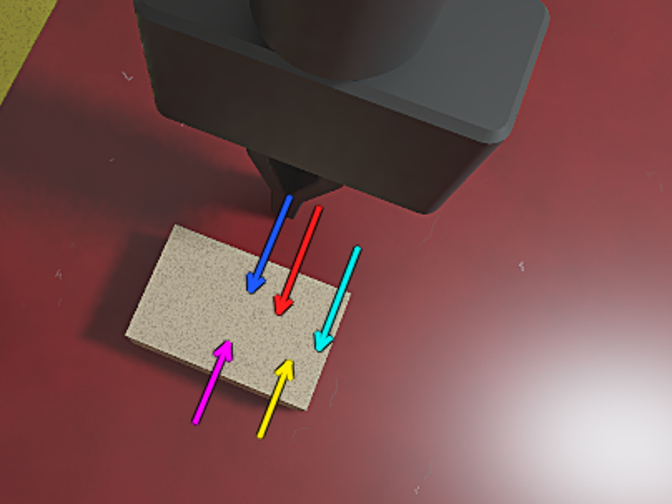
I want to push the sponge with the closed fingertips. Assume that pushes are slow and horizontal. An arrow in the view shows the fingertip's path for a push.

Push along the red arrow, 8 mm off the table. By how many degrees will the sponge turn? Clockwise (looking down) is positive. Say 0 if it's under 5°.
15
